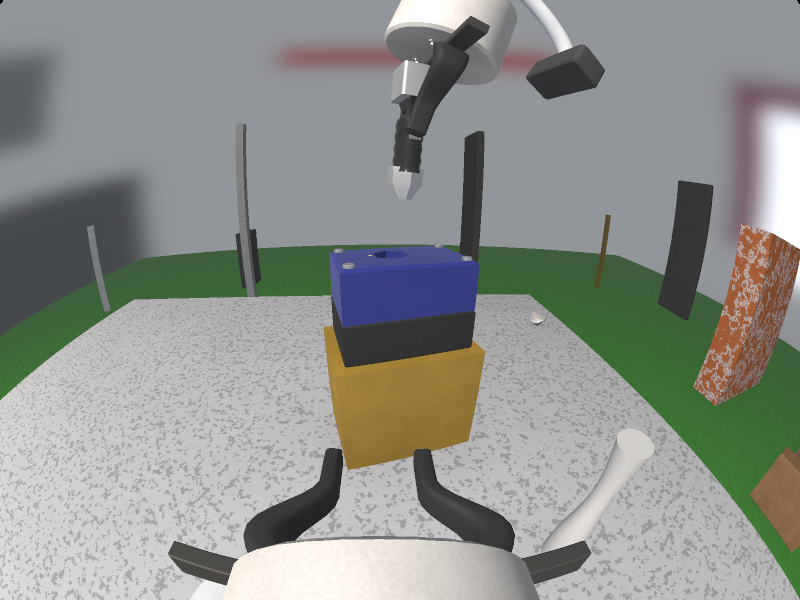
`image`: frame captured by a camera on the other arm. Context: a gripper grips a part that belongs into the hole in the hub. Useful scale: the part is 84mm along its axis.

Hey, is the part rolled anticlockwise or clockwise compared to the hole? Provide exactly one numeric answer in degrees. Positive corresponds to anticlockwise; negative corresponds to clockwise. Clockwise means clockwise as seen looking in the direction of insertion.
-1
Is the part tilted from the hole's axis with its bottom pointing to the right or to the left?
Left
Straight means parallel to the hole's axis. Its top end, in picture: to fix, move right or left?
left
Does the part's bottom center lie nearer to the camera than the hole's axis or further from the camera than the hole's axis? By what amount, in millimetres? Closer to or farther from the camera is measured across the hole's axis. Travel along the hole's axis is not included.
Hard to tell from this view: somewhere between 3 mm further and 15 mm further. I'd look again from closer, or from another side.
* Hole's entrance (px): (391, 254)
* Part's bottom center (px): (403, 199)
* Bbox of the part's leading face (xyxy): [395, 198, 410, 199]
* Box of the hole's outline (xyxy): [373, 250, 408, 258]
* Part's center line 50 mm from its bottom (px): (410, 119)
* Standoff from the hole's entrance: 33 mm
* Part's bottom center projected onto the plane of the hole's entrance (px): (402, 251)
